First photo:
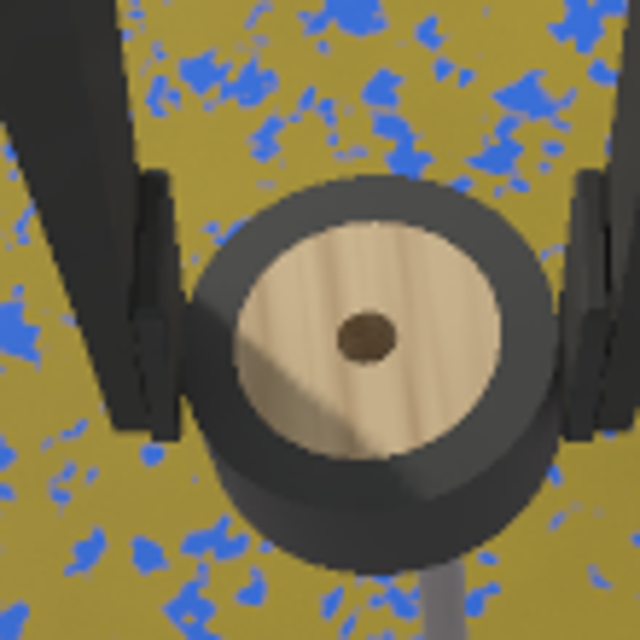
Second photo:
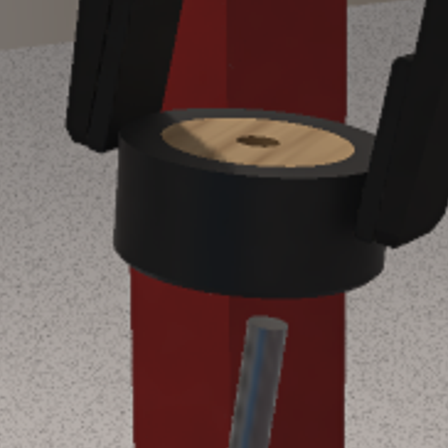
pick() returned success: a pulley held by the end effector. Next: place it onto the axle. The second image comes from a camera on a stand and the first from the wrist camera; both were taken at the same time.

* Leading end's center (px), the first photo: (386, 413)
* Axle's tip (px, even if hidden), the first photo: (432, 452)
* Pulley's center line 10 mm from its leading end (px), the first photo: (371, 355)
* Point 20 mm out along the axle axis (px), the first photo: (424, 331)
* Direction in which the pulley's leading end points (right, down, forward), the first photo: [0.12, 0.41, 0.91]
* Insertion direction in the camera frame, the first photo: [0.05, 0.43, 0.90]
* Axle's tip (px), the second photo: (268, 323)
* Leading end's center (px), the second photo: (248, 259)
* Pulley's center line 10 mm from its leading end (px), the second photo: (255, 168)
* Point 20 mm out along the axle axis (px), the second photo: (296, 141)
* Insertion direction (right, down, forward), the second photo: [-0.15, 0.92, 0.36]
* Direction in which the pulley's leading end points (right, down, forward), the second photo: [-0.08, 0.93, 0.36]
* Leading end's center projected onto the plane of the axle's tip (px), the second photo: (240, 313)
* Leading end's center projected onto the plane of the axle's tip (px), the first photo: (389, 448)
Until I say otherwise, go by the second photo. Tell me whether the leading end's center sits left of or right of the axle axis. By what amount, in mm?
Left, 3 mm
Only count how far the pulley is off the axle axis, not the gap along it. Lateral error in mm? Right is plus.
-3 mm
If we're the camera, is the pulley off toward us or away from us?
away from us
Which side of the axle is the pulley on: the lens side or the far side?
the far side
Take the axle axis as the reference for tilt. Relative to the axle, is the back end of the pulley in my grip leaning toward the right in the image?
No
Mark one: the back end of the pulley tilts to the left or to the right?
left
